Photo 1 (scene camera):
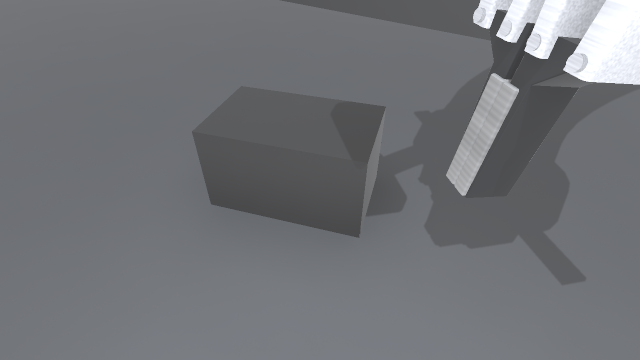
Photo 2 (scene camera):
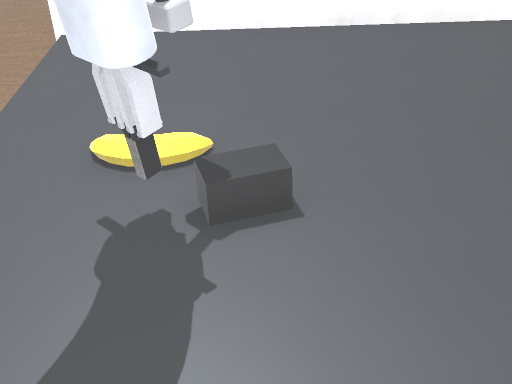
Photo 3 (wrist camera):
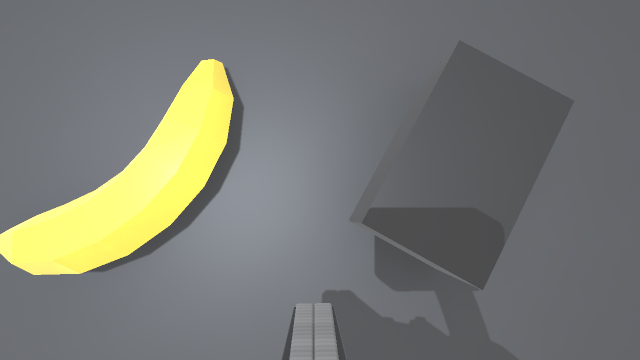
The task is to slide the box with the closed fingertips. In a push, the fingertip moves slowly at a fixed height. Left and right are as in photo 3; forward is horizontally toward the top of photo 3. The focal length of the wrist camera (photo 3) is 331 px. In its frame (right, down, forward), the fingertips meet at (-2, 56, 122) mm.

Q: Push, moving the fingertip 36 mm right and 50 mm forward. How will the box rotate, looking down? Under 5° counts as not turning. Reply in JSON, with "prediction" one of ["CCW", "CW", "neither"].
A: {"prediction": "CW"}

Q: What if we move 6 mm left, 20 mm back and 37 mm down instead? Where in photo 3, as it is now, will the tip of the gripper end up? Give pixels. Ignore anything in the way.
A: (301, 347)

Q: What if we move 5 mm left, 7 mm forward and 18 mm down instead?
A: (303, 298)

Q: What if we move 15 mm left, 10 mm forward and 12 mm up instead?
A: (268, 312)

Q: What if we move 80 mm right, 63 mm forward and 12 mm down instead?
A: (501, 167)

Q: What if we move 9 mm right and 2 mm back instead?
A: (337, 336)
